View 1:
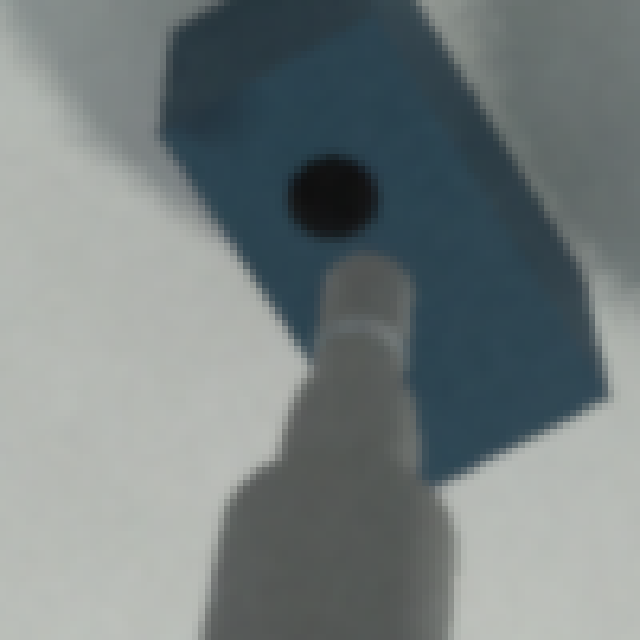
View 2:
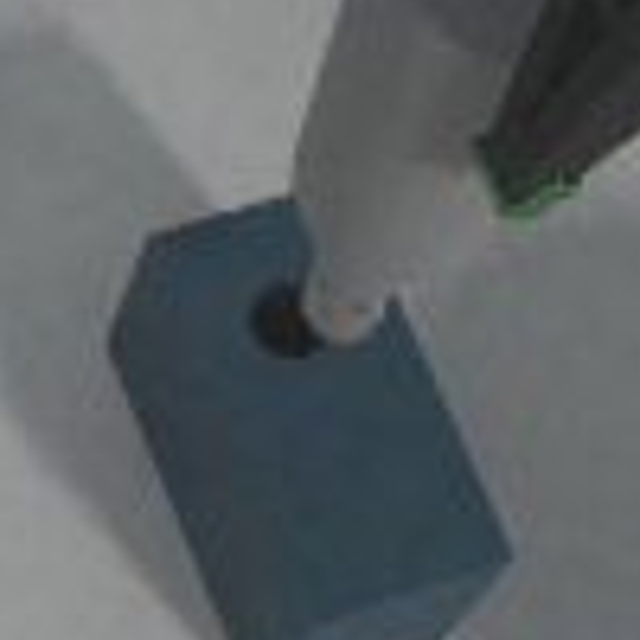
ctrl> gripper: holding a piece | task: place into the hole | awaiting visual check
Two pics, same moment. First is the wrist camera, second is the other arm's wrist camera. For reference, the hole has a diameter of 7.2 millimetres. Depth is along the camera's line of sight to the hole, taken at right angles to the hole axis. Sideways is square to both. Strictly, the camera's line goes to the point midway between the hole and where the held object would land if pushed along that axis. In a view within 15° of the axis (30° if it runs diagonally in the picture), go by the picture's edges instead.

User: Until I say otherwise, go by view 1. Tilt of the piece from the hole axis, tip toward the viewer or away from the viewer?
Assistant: Toward
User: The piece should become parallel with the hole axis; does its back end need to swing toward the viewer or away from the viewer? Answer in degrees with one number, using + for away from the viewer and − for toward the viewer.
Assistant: -8
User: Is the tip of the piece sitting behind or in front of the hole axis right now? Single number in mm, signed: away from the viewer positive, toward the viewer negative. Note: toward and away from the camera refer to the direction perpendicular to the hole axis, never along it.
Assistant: +3.0
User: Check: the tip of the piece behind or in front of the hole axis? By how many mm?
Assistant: 3.0 mm behind
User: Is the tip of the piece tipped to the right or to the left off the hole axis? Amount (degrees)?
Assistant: 5 degrees right
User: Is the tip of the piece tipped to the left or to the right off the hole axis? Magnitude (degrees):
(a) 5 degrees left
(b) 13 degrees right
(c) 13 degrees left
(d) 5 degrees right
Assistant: d
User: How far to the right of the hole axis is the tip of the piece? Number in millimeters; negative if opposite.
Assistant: +2.5
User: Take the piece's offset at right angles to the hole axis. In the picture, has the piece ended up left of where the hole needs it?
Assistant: No
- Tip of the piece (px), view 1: (368, 288)
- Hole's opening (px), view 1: (332, 197)
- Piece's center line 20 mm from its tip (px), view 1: (349, 448)
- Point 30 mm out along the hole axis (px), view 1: (336, 372)
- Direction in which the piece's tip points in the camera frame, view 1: [0.08, -0.54, 0.84]
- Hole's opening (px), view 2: (289, 320)
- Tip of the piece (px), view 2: (342, 305)
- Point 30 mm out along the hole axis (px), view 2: (372, 158)
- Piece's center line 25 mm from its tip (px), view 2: (386, 204)
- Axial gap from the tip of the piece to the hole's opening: 10.4 mm
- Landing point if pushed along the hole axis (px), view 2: (314, 356)
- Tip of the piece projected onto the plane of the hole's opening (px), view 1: (365, 231)
